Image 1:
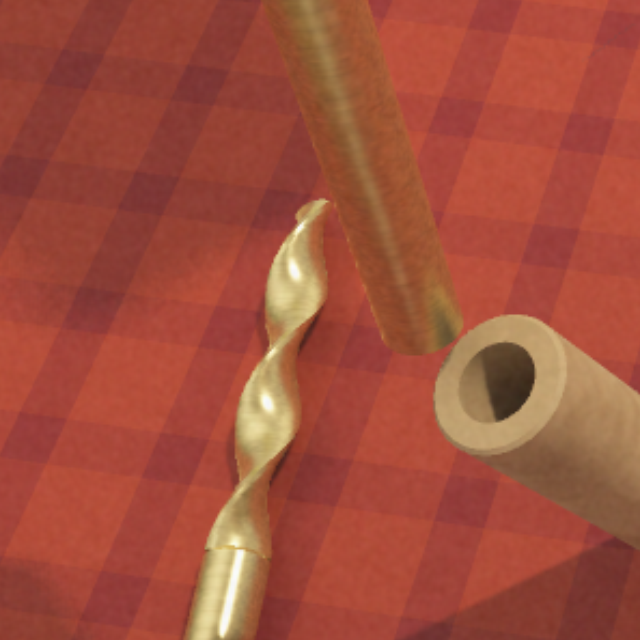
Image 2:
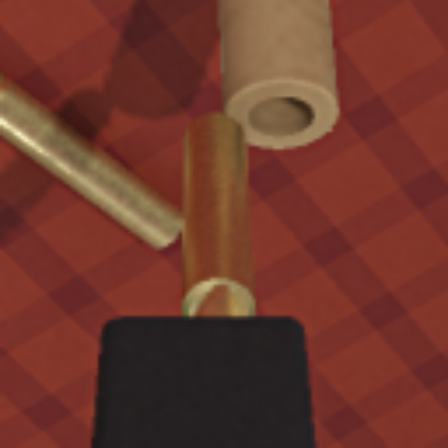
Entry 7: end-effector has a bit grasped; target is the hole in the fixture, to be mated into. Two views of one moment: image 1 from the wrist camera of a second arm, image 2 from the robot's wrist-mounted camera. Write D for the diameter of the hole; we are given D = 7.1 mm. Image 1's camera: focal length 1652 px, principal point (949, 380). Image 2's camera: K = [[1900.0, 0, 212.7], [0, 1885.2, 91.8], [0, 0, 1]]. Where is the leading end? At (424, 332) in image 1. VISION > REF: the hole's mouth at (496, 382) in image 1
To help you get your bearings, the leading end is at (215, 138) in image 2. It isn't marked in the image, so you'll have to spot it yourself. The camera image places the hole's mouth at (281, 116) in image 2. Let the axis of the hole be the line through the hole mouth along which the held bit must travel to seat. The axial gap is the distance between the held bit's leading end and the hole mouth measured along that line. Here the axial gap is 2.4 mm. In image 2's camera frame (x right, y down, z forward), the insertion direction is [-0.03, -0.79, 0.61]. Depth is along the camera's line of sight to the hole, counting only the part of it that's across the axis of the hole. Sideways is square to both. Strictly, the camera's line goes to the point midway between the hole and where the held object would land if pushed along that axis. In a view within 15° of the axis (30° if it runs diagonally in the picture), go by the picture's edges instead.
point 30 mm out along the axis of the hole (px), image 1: (250, 222)
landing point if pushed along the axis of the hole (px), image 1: (441, 342)
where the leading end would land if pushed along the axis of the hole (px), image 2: (214, 120)
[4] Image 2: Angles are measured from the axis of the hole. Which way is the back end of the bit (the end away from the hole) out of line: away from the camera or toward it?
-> Toward it
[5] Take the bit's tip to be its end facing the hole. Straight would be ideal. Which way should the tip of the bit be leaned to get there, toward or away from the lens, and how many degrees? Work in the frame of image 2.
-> Toward the lens, 27°
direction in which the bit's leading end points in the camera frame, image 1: [0.00, 0.68, 0.73]
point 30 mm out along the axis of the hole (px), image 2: (297, 363)
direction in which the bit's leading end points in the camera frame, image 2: [-0.01, -0.42, 0.91]
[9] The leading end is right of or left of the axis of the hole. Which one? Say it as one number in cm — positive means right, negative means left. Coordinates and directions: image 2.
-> -0.71
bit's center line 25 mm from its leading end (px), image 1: (343, 84)
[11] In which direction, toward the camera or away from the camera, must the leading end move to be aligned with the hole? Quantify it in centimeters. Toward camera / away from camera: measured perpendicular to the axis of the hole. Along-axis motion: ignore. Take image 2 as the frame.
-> 0.00 cm
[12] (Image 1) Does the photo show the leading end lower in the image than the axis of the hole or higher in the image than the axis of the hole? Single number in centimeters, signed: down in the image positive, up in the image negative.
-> -0.02
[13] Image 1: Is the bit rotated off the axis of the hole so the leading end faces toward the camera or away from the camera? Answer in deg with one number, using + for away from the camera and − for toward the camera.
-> 1
